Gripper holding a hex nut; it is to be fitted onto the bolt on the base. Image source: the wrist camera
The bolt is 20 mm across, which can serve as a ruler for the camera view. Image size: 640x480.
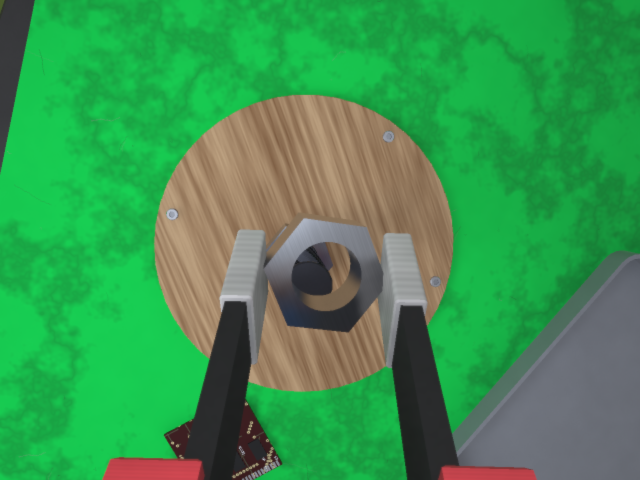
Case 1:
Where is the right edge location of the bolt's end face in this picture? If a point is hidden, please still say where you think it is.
(331, 285)
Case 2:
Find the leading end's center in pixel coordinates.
(319, 264)
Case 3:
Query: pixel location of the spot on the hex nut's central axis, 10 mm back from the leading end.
(323, 271)
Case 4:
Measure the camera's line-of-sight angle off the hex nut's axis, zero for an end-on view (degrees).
14
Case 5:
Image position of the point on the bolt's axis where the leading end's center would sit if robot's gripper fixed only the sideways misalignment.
(316, 306)
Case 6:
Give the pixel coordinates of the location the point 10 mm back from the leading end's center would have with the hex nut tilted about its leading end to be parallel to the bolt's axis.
(322, 270)
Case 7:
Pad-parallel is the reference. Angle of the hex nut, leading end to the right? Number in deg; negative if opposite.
-8
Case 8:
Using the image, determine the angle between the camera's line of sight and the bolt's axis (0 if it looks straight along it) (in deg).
13
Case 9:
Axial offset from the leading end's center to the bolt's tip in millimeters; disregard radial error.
Hard to tell from nearly end-on: roughly 18 to 38 mm. A side view would help.
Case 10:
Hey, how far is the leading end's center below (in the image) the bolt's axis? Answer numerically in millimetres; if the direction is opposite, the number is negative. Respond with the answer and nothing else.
-14.0
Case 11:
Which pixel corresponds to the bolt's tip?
(308, 285)
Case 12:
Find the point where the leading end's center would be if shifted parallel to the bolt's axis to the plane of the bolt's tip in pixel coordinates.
(310, 250)
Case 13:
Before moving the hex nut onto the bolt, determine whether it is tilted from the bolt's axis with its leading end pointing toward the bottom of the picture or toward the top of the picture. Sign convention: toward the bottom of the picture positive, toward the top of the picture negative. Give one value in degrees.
-2
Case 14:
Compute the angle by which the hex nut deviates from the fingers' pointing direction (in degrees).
26
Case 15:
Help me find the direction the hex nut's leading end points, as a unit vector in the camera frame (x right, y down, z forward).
[-0.13, -0.16, 0.98]
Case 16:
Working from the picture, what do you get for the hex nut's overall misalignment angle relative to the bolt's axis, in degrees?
2
